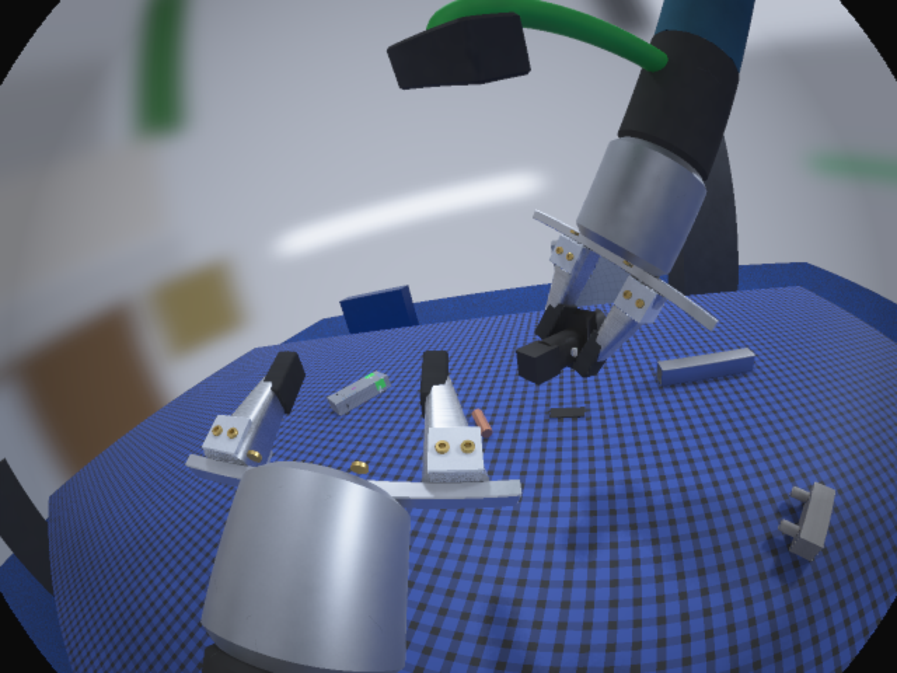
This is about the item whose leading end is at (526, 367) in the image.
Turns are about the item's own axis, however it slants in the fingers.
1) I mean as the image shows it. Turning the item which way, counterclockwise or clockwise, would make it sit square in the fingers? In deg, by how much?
clockwise, 26 degrees
